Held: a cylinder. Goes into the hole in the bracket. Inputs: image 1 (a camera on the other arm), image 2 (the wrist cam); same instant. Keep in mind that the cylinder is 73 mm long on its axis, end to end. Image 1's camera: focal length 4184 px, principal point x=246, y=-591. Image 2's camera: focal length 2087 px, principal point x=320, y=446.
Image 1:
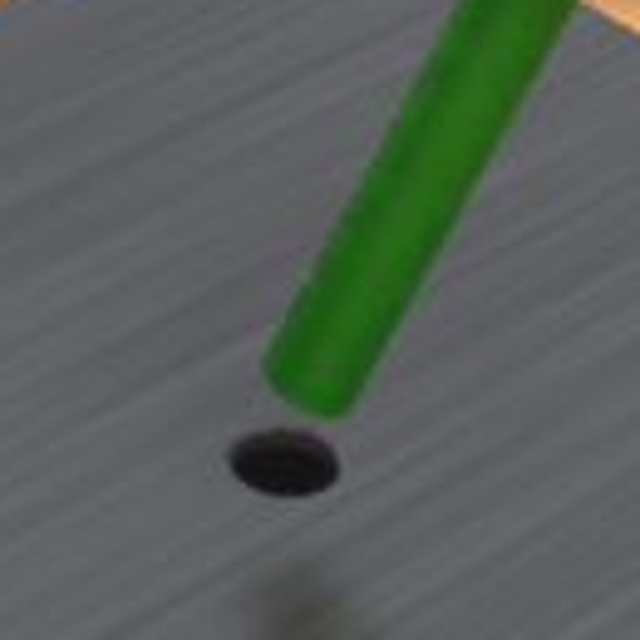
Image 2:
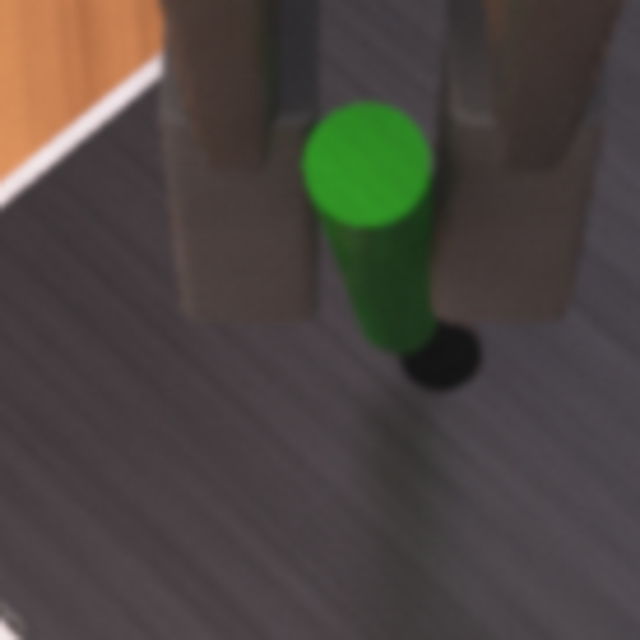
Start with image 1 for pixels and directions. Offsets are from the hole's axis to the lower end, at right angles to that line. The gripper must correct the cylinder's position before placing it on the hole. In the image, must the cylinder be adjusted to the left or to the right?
To the left
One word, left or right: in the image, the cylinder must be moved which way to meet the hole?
left
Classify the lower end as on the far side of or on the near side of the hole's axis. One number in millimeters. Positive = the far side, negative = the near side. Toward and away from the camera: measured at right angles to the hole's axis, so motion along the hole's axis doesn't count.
-3.7
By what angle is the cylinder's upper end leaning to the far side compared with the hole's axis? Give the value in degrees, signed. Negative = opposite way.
3
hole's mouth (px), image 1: x=285, y=461
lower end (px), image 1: x=307, y=382
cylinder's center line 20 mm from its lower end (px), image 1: x=425, y=169
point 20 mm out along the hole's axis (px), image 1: x=305, y=239
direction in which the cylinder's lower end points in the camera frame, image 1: [-0.41, 0.84, 0.34]
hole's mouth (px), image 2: x=440, y=353
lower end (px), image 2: x=397, y=315
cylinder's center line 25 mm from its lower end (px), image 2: x=389, y=278
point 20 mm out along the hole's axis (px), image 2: x=433, y=255
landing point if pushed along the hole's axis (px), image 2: x=402, y=362
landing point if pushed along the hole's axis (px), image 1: x=297, y=494
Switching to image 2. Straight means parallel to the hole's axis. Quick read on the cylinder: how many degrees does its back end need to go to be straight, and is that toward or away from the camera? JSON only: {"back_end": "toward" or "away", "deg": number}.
{"back_end": "away", "deg": 21}
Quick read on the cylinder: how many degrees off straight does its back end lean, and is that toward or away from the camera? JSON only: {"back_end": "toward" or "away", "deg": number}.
{"back_end": "toward", "deg": 21}
